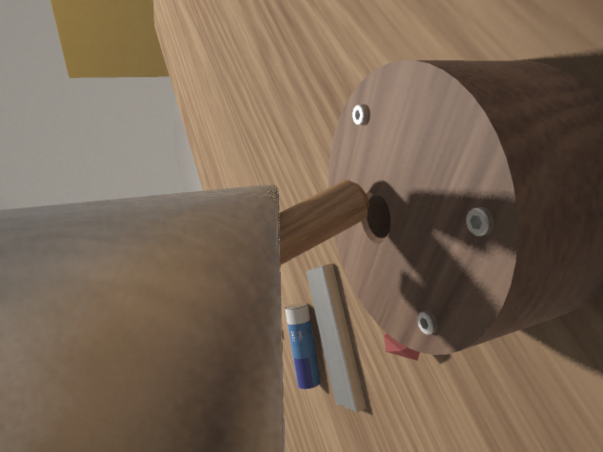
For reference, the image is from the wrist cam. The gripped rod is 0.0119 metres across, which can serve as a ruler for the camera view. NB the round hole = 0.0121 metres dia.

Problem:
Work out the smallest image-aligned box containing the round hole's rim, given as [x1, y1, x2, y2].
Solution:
[362, 195, 387, 239]
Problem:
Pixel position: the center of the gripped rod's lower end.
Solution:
(360, 196)
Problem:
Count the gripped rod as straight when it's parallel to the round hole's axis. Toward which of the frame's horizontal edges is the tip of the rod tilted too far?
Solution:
Toward the top edge
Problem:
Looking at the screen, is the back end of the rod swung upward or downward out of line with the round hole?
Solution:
downward
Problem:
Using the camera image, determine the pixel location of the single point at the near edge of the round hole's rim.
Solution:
(387, 215)
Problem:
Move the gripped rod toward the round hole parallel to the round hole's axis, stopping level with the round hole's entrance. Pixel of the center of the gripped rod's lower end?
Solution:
(371, 194)
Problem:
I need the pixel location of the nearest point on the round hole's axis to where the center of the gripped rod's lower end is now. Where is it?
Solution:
(364, 219)
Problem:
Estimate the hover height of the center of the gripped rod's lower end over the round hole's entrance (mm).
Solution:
3.4 mm
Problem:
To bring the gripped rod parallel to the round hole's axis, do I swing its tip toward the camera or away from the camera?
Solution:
away
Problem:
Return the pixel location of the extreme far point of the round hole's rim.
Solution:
(363, 218)
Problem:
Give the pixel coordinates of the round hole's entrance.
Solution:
(374, 217)
